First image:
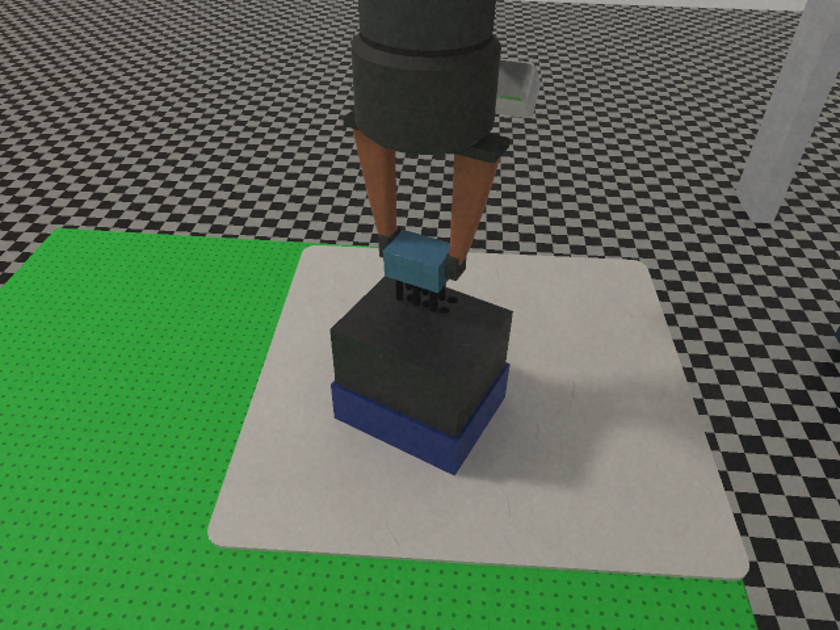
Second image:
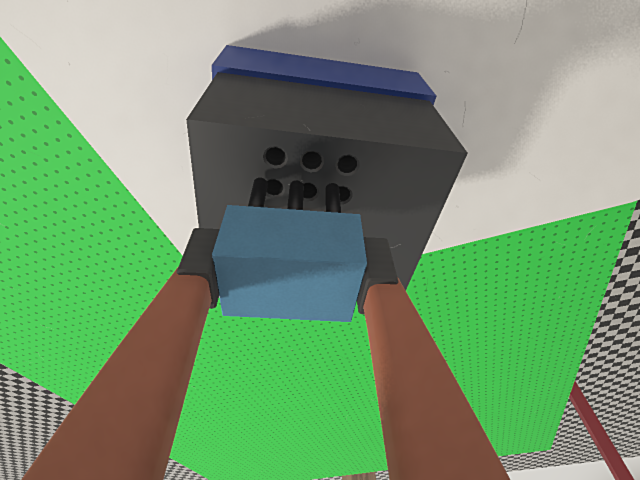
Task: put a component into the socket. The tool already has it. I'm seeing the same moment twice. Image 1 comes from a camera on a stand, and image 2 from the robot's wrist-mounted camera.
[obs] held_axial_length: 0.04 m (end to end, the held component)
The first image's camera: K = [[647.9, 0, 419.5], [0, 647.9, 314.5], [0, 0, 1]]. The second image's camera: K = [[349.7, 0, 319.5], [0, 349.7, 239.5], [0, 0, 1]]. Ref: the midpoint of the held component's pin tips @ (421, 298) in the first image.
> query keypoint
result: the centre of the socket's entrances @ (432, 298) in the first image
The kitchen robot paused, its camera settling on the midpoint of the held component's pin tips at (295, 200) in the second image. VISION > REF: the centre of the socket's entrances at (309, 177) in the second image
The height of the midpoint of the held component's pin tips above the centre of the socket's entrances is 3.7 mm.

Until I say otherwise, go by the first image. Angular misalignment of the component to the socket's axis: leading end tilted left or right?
right
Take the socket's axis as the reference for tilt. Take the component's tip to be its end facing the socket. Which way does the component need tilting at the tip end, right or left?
Left
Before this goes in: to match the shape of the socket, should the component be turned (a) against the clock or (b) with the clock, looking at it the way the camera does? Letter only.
b
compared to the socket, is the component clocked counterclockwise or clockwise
counterclockwise
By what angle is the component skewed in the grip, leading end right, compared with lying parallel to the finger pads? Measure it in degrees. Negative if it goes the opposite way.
1
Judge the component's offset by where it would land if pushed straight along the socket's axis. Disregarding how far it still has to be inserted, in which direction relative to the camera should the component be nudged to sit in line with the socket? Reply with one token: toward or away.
away
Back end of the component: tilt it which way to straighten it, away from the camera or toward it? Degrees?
Away from the camera, 2°
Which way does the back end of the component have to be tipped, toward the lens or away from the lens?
Away from the lens
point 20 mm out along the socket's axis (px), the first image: (432, 273)
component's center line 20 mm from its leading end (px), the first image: (420, 274)
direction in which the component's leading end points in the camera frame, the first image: [0.02, 0.74, 0.67]
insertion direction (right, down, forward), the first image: [-0.01, 0.76, 0.65]
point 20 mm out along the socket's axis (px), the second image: (309, 212)
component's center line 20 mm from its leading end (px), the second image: (292, 240)
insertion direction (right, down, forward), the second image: [-0.02, -0.66, 0.75]
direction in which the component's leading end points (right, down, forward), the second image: [0.00, -0.68, 0.73]
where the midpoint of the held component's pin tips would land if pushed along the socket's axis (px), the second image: (296, 194)
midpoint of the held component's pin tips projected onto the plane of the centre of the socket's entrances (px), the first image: (421, 302)
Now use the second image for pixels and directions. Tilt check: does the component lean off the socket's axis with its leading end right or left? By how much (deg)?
1° right
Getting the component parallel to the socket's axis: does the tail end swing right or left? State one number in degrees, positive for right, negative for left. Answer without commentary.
1
